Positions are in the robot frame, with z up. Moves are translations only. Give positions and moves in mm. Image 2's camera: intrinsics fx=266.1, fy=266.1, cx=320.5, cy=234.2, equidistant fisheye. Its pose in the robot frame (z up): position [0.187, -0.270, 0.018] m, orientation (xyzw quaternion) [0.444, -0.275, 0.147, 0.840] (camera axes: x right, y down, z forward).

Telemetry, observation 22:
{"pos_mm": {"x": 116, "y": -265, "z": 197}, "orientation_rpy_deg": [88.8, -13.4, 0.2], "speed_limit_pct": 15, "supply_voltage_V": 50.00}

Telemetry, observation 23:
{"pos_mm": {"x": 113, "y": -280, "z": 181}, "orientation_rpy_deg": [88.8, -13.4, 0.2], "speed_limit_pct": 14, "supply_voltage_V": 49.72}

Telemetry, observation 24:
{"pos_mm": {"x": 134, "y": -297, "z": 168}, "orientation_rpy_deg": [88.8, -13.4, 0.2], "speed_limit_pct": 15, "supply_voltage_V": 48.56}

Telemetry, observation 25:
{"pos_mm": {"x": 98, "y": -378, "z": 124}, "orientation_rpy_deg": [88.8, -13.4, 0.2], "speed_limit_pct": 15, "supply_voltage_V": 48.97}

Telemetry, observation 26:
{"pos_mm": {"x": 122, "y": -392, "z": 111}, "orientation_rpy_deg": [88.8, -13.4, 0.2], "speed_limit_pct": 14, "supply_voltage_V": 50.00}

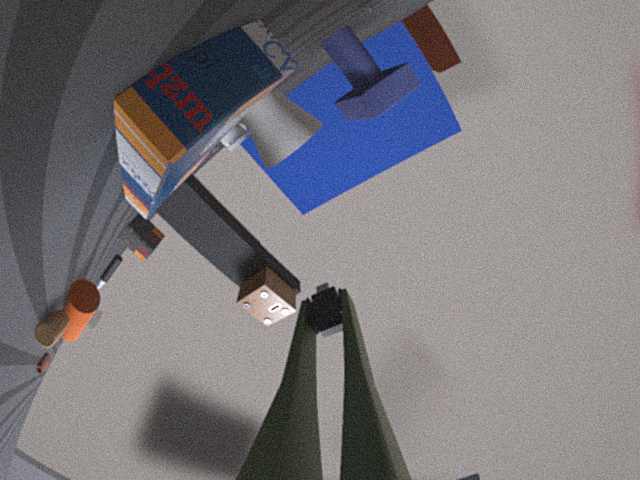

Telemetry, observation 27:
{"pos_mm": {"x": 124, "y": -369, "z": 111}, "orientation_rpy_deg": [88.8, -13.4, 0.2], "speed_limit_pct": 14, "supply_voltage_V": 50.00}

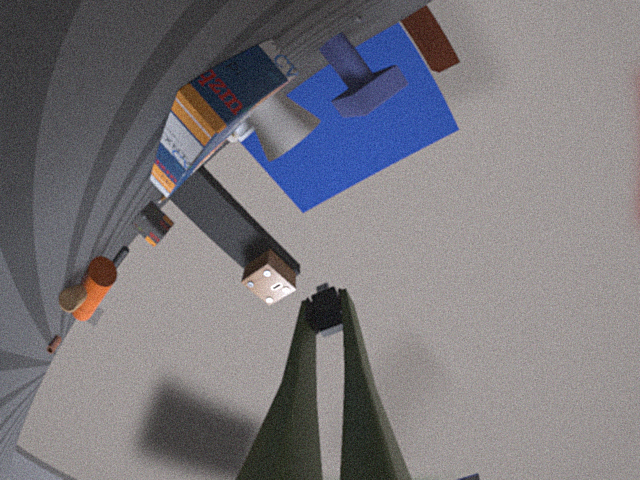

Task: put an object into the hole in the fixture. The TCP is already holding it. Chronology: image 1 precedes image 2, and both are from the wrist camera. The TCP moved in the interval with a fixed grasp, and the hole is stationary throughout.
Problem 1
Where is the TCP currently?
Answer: {"x": 124, "y": -369, "z": 111}
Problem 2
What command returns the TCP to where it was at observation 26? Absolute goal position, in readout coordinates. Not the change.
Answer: {"x": 122, "y": -392, "z": 111}
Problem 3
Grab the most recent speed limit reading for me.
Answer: 14%
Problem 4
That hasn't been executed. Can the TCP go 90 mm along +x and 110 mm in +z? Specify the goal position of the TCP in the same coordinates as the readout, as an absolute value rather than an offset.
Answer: {"x": 214, "y": -369, "z": 221}
